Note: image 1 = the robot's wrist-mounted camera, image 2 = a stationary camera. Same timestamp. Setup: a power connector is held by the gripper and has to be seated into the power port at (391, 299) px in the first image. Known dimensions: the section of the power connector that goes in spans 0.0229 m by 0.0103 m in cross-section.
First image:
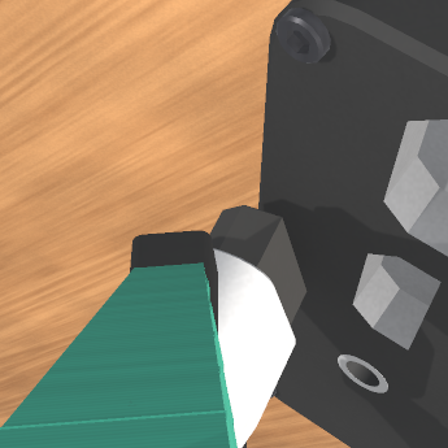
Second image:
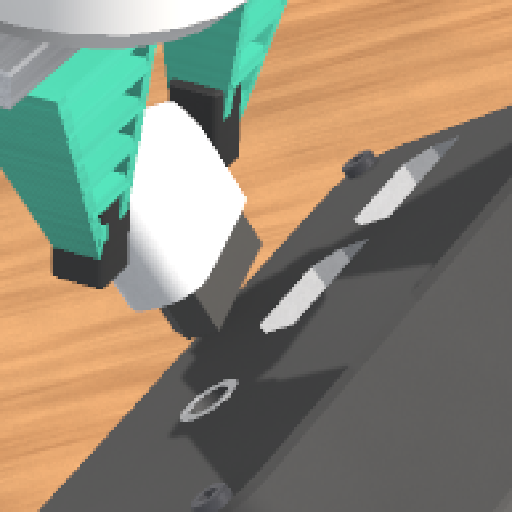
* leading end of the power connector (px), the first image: [265, 245]
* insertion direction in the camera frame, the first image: [0.55, -0.71, 0.44]
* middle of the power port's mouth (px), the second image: [308, 288]
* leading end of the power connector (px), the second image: [216, 294]
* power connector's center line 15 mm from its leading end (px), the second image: [170, 224]
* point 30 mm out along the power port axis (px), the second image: [203, 137]
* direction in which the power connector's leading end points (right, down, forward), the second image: [0.51, 0.77, 0.39]
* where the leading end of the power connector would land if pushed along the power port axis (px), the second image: [228, 312]
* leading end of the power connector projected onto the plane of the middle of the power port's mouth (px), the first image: [279, 228]
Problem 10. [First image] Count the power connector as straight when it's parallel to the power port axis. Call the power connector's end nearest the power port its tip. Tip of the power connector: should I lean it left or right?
Right.
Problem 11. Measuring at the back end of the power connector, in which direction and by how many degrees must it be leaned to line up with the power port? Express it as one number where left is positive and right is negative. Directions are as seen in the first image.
+11°
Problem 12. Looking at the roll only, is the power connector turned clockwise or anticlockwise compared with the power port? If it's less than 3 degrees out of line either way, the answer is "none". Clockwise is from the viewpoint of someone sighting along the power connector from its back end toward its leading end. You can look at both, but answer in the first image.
anticlockwise
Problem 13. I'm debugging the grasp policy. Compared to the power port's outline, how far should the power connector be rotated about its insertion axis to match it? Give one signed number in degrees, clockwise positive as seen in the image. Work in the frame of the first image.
12°
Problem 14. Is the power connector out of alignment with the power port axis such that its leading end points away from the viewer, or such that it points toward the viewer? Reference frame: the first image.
toward
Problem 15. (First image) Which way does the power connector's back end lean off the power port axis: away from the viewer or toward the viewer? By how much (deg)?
away, 4 degrees
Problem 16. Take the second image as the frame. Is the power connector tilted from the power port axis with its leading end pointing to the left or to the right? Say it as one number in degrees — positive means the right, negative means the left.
-2
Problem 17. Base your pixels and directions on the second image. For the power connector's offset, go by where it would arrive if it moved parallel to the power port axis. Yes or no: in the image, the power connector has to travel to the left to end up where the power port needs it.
No
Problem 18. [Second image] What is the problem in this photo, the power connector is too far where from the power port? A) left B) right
A
